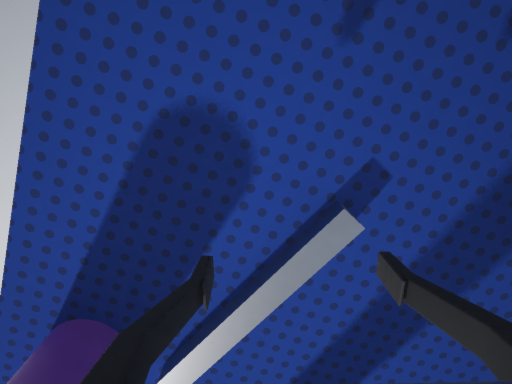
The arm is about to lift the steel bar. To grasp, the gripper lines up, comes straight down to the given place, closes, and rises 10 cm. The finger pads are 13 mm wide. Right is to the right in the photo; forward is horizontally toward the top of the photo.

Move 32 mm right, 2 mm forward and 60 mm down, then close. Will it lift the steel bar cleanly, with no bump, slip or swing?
No.

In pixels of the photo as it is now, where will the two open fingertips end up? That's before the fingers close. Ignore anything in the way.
(267, 219) and (386, 216)

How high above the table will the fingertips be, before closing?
6 mm
